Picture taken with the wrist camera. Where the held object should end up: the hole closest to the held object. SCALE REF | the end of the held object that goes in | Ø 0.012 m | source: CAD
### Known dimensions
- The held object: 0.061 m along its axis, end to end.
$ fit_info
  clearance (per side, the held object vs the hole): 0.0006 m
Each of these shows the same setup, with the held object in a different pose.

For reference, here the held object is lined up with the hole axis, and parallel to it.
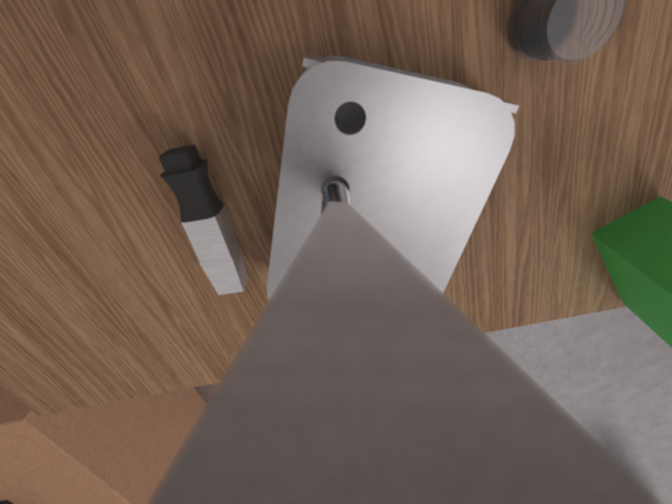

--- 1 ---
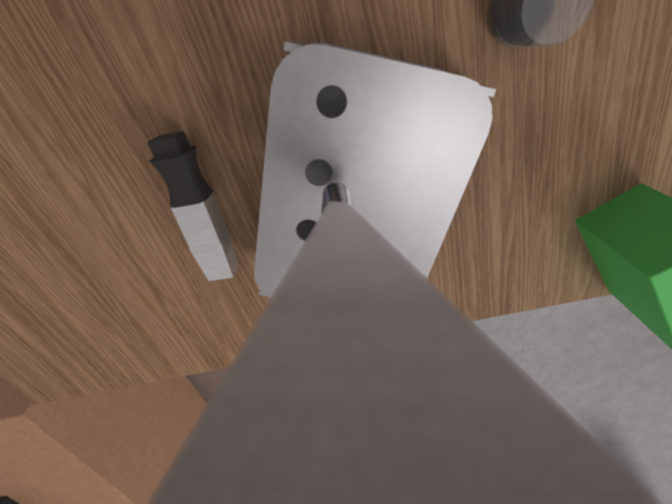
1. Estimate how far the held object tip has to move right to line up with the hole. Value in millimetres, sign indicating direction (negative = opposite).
-8.0
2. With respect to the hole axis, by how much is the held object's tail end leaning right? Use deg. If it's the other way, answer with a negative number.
0
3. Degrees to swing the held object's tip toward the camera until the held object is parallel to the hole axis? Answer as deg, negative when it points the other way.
0
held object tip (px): (335,193)

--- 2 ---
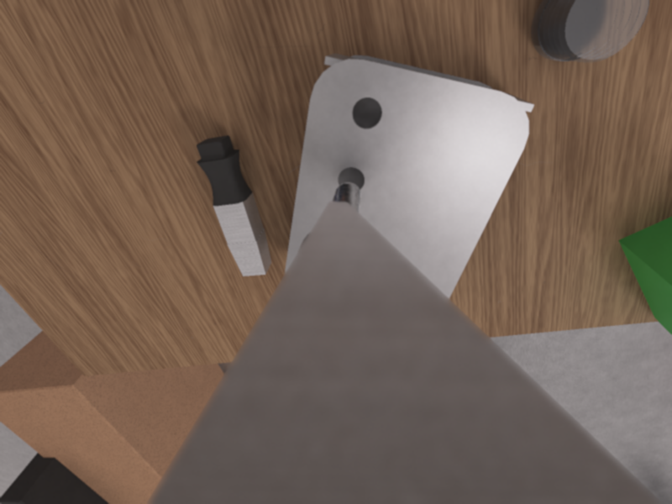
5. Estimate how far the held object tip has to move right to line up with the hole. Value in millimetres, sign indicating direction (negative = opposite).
0.0
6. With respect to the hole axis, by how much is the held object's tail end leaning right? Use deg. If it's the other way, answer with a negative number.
0
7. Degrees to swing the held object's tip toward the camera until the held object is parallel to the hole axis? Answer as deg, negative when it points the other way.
0
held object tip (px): (348,194)

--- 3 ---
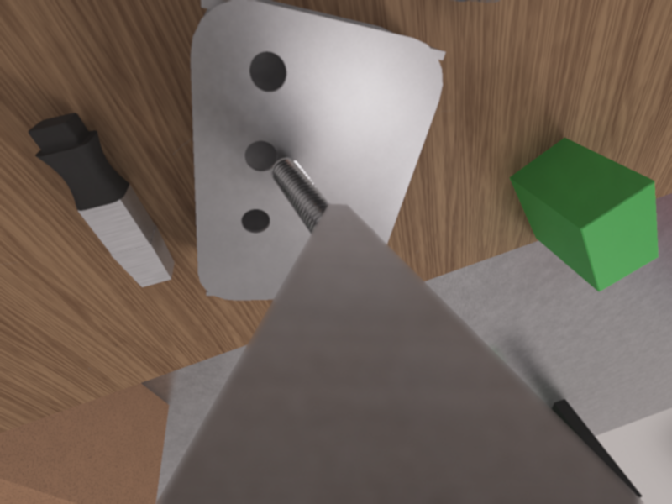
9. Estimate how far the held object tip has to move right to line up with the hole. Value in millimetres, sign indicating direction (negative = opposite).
-7.9
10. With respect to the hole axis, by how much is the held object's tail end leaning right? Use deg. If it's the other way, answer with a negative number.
13
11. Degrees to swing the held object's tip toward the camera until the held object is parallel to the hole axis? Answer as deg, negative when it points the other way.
-9
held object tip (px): (284,169)

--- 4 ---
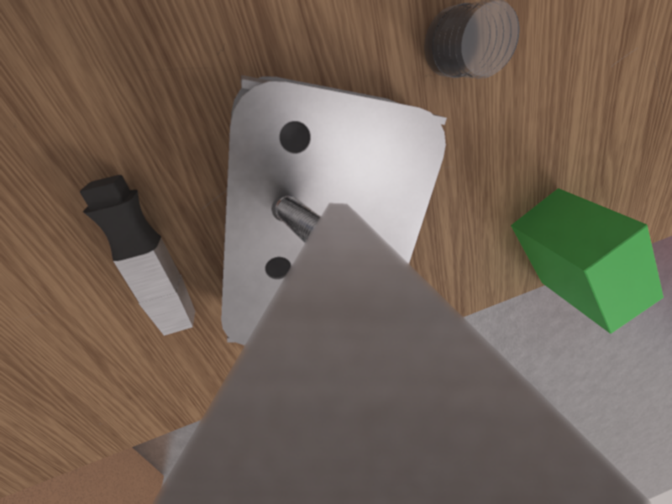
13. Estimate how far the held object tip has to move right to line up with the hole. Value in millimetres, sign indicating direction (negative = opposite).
-0.7
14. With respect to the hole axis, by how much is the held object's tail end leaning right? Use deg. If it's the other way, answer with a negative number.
14
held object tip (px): (287,208)

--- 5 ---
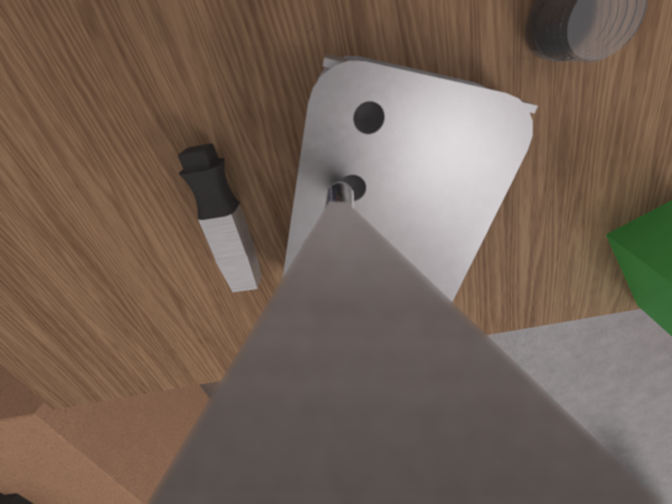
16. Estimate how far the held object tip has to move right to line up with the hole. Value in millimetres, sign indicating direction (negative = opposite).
5.6
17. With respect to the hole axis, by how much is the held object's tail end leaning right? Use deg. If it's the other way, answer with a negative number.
-2
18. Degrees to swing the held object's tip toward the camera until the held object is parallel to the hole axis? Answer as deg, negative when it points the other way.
0
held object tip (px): (340,193)
